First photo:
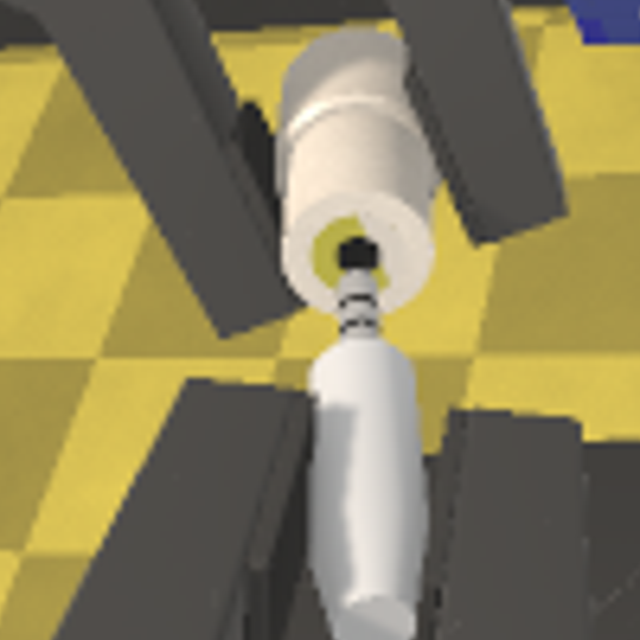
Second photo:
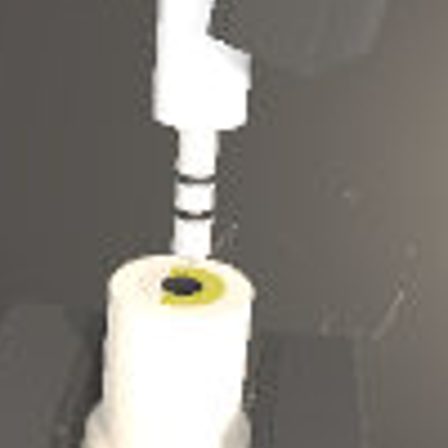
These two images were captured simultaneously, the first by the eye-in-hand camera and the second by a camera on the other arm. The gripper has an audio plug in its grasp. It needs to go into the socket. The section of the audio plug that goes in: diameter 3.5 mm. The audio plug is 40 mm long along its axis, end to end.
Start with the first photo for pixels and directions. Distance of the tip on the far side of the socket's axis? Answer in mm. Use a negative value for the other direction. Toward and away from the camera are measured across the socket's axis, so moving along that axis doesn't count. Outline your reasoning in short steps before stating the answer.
The first photo: tip at (356, 283), socket at (358, 255)
The second photo: tip at (191, 255), socket at (181, 285)
Let g be the gap along the axis, d the offset away from the first photo's camera, and s the offset to the right in the first photo
s ≈ -0.1 mm
In the first photo it looks 2.4 mm out along the axis: 0.54 g + 0.84 d = 2.4
In the second photo it looks 2.9 mm out along the axis: 0.89 g + 0.4 d + 0.21 s = 2.9
Solving: g = 2.8 mm, d = 1.1 mm
Final answer: 1.1
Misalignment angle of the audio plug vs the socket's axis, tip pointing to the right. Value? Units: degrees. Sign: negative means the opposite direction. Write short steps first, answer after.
Tip at (356, 283)
30 mm back along its center line: (369, 519)
If it were straight, that would be at (355, 518)
The difference has a component of 13.7 px to the right
At about 14.13 px/mm, that's 13.7 / 14.13 = 1.0 mm
Its back end leans asin(1.0 / 30) = 2° that way, so its tip points to the left
Final answer: -2
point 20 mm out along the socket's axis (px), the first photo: (357, 394)
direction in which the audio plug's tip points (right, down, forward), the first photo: [-0.15, -0.44, 0.89]
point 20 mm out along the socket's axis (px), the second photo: (199, 85)
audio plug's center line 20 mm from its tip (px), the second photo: (203, 52)
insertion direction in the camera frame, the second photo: [-0.11, 0.95, 0.28]
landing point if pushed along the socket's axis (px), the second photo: (188, 281)
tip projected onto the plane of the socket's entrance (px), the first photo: (357, 266)
